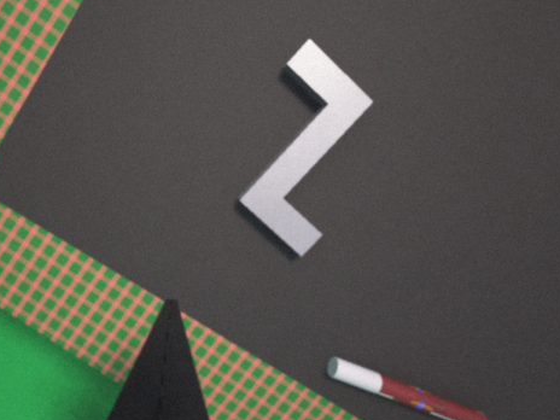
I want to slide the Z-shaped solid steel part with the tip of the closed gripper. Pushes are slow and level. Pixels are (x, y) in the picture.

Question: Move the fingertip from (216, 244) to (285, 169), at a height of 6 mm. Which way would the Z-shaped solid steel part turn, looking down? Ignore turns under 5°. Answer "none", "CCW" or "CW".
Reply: none
